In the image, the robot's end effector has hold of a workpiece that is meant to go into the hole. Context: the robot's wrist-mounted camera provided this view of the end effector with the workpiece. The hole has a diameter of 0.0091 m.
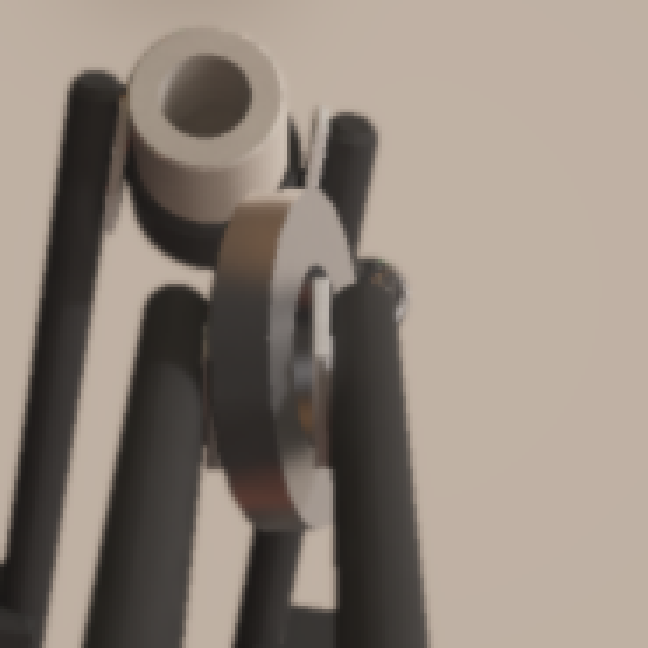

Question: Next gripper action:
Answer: Tilt the workpiece's tail end 16° right and 31° away from the camera, pivoting on its leading end. Shift the workpiece 14.7 mm left and 23.2 mm away from the camera. Then push it straight in.
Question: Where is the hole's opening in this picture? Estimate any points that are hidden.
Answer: (205, 95)
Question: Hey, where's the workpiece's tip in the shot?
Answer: (369, 297)
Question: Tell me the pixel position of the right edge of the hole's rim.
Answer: (251, 94)
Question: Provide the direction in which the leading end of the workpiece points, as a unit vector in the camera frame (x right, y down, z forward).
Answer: [0.23, -0.18, 0.96]
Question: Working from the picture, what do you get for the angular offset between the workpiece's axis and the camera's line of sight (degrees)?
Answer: 17°
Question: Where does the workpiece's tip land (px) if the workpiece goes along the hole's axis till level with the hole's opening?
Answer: (368, 312)
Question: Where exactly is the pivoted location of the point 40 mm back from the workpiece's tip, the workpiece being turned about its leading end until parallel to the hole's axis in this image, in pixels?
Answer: (380, 108)
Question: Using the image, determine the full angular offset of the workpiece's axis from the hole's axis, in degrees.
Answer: 35°
